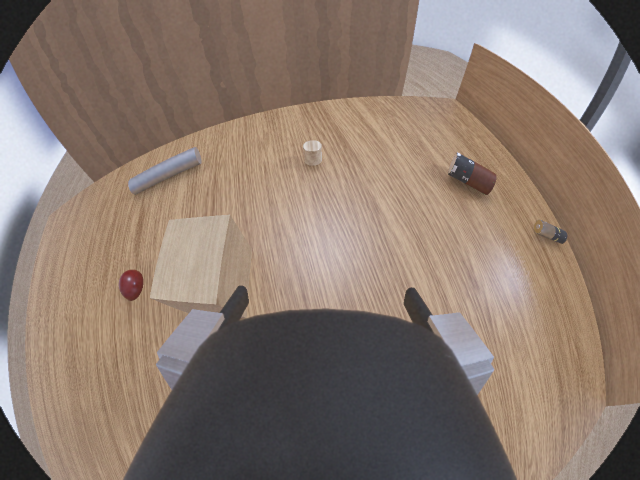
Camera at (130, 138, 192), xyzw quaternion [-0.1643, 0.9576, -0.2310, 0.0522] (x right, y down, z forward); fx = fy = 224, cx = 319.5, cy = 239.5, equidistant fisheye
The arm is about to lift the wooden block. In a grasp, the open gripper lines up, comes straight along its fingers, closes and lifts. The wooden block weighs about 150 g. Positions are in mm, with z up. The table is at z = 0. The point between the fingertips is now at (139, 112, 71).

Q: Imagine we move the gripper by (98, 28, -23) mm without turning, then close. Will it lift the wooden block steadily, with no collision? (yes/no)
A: yes

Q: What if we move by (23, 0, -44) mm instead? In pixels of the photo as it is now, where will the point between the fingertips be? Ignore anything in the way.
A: (297, 300)

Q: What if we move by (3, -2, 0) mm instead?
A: (322, 293)
